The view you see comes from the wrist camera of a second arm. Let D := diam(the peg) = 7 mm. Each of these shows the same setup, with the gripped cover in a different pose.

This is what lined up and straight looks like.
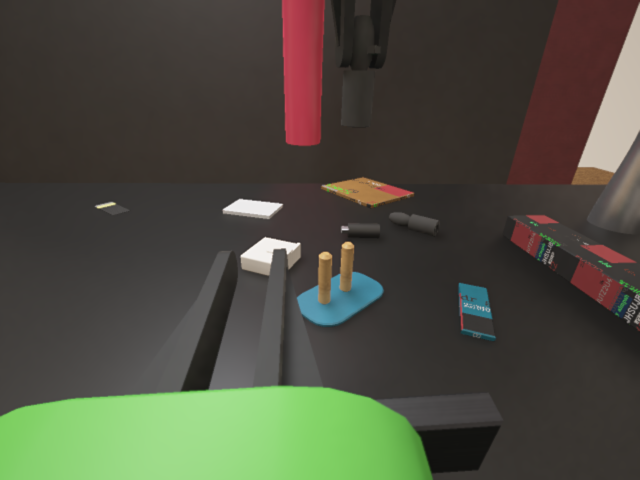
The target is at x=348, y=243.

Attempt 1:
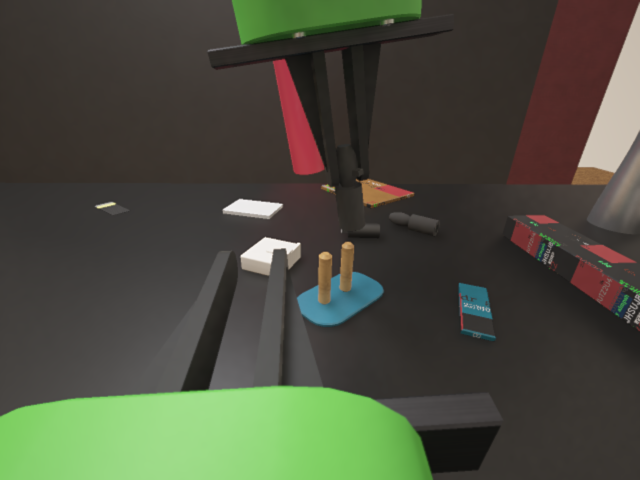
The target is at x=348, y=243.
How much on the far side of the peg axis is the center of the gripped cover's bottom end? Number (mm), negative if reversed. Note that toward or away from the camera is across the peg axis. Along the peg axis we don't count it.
-1
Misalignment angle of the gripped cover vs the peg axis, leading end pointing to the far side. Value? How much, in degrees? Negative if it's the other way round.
3.0
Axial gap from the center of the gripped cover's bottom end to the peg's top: 12 mm

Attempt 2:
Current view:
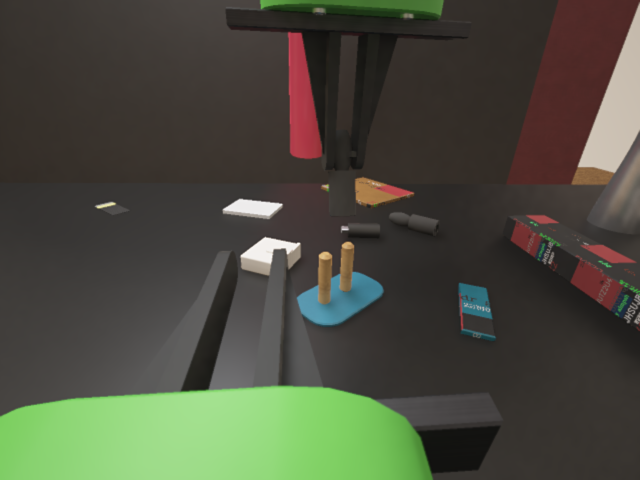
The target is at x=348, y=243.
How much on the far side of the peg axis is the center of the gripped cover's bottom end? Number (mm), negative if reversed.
-3
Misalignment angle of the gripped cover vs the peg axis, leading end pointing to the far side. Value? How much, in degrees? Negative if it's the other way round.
-15.8
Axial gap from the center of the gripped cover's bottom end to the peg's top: 18 mm

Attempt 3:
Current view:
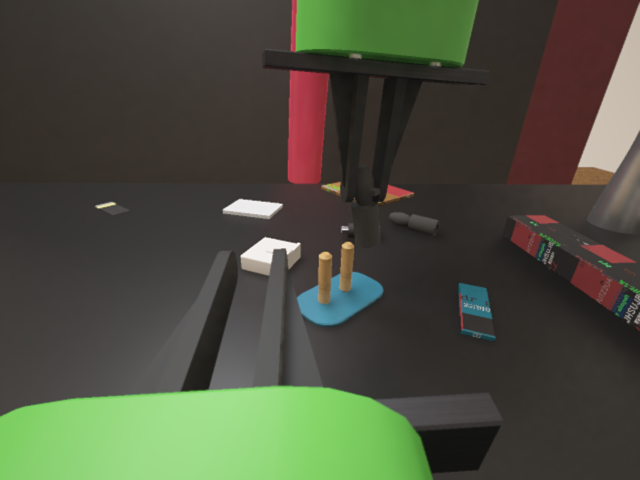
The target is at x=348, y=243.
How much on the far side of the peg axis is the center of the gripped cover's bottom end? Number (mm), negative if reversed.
2
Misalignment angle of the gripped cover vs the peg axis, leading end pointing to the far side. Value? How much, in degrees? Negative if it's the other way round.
3.3
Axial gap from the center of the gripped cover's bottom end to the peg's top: 1 mm

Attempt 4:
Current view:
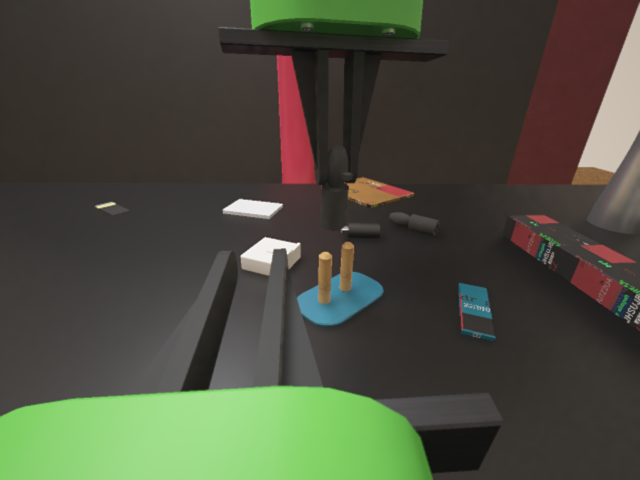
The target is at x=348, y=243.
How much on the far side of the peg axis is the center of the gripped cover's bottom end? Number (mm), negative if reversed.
2
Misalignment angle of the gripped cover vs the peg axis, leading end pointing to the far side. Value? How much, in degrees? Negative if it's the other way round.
7.1
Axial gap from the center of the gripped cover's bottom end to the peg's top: 10 mm

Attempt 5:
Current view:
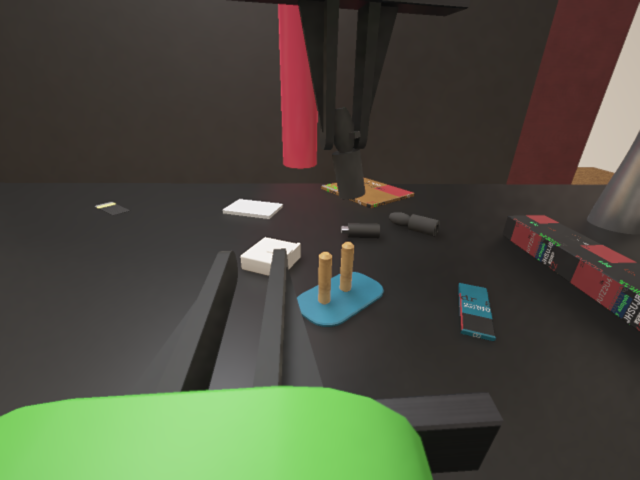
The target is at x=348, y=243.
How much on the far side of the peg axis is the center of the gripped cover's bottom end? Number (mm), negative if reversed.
1
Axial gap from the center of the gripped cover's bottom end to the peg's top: 28 mm

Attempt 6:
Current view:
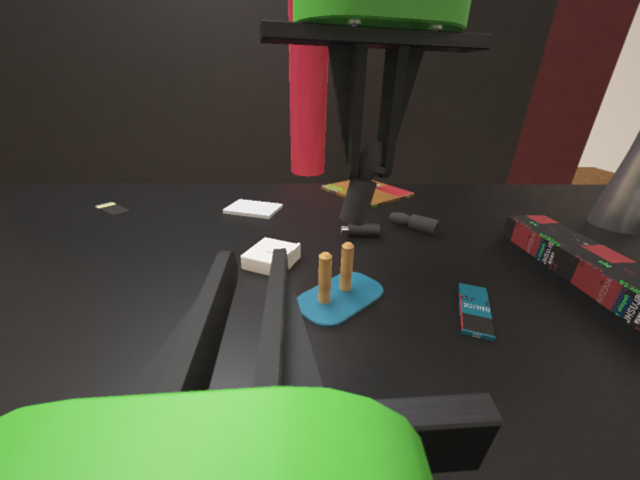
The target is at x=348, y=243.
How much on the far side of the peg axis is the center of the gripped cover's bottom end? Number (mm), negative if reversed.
1
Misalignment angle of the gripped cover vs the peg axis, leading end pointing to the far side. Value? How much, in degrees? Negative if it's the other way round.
-4.9
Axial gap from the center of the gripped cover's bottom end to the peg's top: 14 mm

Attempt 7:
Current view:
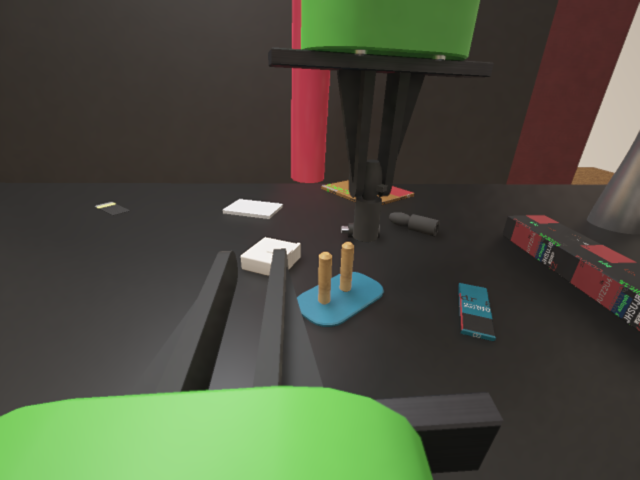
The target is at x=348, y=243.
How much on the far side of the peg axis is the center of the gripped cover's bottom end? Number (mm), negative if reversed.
4
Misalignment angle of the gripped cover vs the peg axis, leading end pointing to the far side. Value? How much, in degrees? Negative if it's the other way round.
2.1
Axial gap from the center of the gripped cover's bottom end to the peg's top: 3 mm
